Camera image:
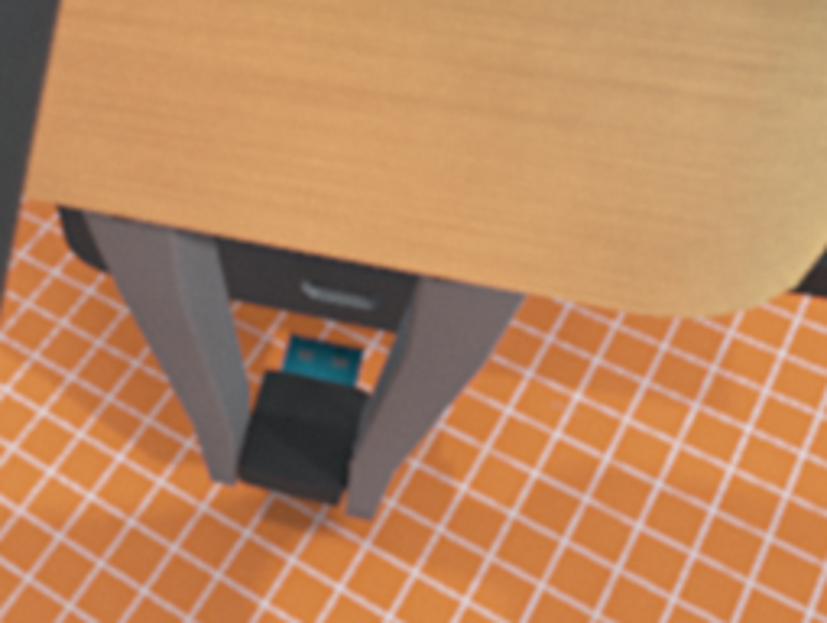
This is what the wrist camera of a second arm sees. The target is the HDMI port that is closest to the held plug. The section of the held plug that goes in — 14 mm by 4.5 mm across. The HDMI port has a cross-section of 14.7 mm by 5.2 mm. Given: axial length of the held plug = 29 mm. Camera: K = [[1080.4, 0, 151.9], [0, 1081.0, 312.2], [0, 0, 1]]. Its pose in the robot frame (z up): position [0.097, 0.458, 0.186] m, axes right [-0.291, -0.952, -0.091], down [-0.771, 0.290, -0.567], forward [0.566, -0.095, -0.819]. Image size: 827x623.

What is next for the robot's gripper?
It's lined up and straight, so slide it straight in.
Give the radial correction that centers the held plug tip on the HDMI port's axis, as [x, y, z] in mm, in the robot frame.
[0.0, 0.0, 0.0]
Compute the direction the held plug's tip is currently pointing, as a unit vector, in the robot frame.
[0.82, -0.57, 0.00]
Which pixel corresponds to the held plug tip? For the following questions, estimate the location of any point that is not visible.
(327, 346)
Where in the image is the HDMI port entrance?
(341, 295)
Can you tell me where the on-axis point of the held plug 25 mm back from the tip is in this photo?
(295, 465)
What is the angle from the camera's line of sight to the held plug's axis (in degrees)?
57.8 deg
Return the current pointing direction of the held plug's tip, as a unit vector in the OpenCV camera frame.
[0.30, -0.80, 0.52]
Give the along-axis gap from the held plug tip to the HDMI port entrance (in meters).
0.012 m
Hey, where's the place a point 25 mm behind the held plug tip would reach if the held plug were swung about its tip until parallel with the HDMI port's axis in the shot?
(295, 465)
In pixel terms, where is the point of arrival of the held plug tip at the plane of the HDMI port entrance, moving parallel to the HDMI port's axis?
(341, 295)
